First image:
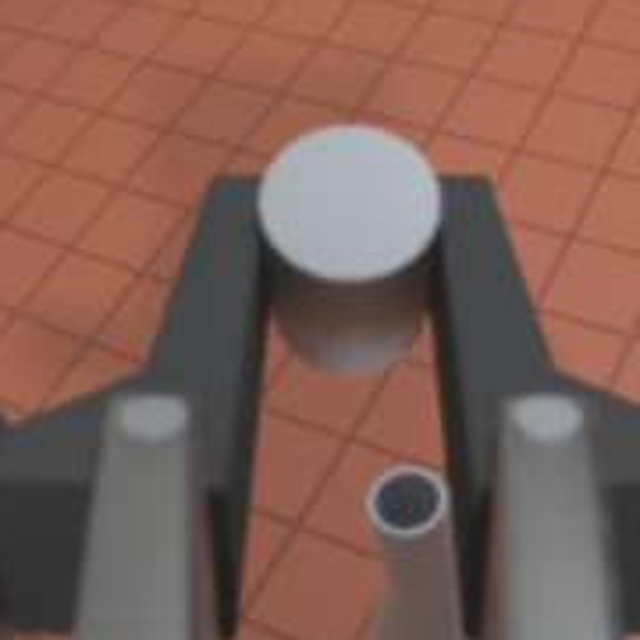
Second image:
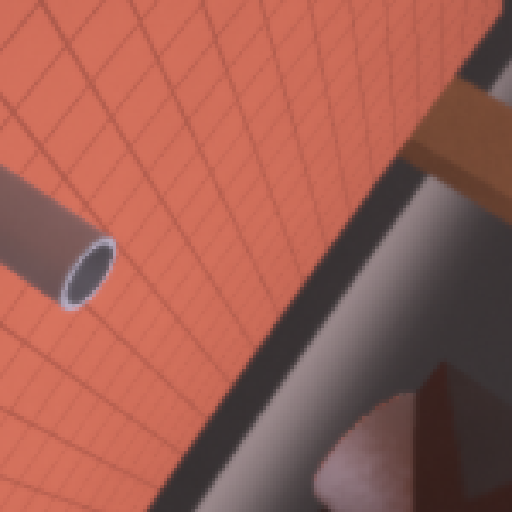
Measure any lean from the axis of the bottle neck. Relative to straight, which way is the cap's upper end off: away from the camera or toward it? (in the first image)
Its upper end is off toward the camera.

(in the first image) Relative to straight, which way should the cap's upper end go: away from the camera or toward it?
Its upper end should go away from the camera.

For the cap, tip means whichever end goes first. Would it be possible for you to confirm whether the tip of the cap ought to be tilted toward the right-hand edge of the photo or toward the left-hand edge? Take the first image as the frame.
It ought to be tilted toward the right-hand edge.

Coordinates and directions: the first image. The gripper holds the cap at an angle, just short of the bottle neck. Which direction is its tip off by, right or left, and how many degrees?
Left, 6 degrees

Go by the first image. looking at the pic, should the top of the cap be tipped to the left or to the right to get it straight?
left

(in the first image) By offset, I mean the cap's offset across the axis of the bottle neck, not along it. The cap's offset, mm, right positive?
-1.6 mm
